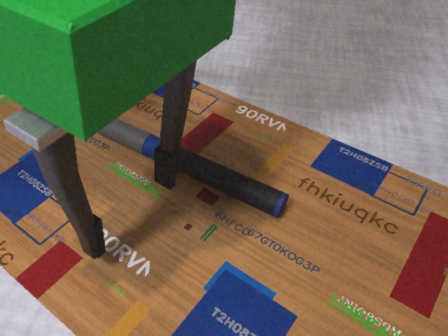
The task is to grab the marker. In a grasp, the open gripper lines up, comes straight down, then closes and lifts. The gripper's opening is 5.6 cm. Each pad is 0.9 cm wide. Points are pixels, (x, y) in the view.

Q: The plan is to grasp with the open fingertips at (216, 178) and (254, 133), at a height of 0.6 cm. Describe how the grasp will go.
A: A finger hits the marker on the way in.
